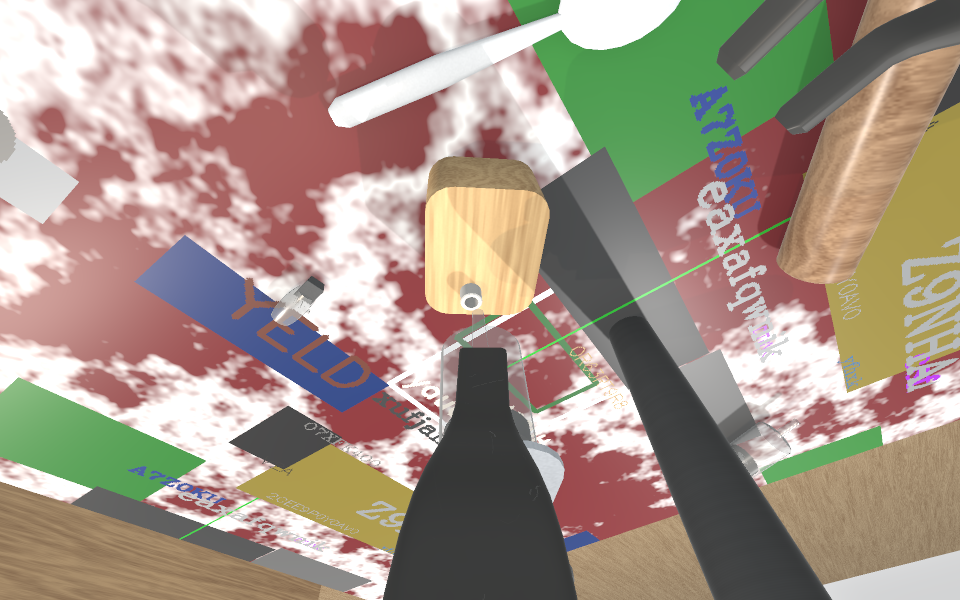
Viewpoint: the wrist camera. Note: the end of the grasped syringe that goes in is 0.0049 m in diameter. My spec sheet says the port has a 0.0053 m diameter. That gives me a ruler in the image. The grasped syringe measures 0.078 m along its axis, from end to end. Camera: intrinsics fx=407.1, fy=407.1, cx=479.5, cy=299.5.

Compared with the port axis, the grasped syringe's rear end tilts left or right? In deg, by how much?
1° left

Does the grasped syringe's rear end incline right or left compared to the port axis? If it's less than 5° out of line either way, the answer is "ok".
ok

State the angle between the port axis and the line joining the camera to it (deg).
38

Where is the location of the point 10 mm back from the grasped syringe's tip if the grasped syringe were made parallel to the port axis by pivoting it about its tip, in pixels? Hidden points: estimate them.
[479, 333]

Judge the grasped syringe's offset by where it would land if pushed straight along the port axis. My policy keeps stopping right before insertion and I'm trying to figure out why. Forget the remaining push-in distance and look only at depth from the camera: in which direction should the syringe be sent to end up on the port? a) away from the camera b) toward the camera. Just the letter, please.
a

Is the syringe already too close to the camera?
Yes

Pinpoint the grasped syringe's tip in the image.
[477, 313]

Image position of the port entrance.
[471, 302]

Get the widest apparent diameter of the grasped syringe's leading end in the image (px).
12

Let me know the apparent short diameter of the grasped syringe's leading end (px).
9

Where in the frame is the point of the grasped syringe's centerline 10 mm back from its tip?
[479, 334]

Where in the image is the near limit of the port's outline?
[470, 297]

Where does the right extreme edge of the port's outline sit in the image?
[478, 302]

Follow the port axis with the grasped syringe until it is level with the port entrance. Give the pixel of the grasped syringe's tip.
[475, 283]

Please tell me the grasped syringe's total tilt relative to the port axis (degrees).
2
